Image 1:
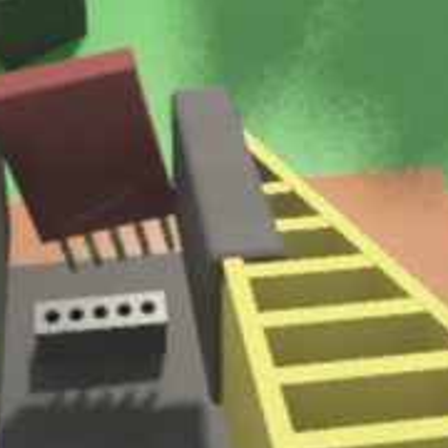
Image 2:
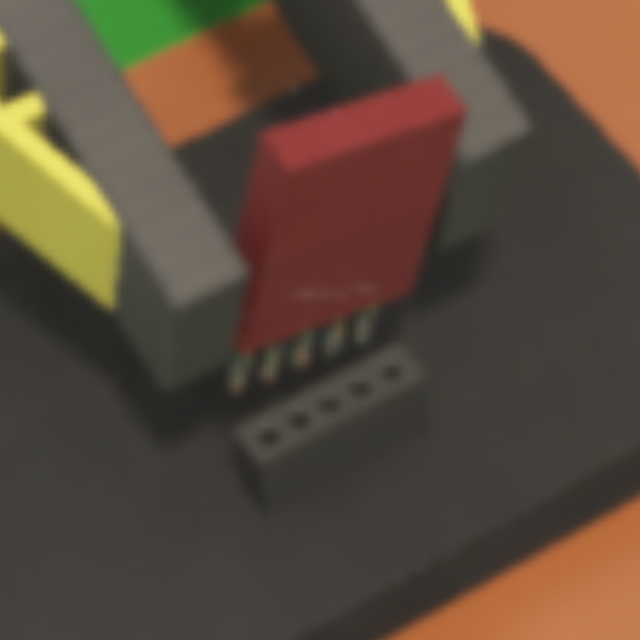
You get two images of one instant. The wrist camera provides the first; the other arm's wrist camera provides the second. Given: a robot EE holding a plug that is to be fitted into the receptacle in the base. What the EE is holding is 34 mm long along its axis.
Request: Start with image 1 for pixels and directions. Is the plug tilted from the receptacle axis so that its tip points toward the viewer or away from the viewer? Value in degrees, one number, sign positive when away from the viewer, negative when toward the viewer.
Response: -7

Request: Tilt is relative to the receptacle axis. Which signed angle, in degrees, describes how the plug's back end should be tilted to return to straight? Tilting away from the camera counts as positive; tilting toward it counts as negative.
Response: -7°

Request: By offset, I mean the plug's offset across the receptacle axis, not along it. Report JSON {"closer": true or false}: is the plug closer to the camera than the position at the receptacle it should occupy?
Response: {"closer": false}

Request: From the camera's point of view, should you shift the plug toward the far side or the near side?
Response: The near side
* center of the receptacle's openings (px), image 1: [100, 312]
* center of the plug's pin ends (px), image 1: [123, 258]
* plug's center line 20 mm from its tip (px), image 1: [86, 157]
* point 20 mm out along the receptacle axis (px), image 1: [94, 230]
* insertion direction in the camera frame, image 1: [-0.02, 0.71, 0.70]
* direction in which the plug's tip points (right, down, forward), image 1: [0.19, 0.76, 0.62]
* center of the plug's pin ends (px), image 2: [298, 361]
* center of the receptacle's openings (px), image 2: [329, 402]
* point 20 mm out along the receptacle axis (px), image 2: [316, 271]
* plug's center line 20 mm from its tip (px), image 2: [337, 224]
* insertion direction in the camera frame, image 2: [-0.02, 0.55, 0.83]
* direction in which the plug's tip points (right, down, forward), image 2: [-0.26, 0.55, 0.79]
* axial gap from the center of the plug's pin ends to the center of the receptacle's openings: 11 mm
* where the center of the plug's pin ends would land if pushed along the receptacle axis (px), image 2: [306, 430]
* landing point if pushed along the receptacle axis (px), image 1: [124, 300]
